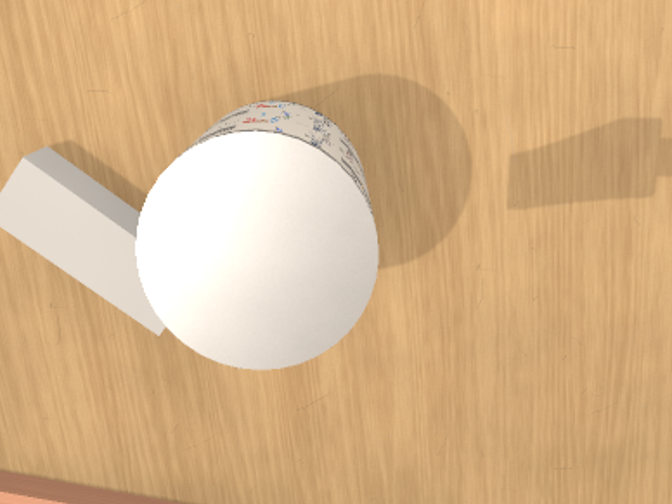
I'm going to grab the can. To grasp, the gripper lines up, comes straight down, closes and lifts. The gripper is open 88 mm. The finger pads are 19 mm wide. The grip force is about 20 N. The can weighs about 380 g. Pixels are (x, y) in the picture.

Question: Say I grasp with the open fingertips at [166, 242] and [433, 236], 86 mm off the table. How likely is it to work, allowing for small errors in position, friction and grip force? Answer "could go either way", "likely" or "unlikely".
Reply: unlikely
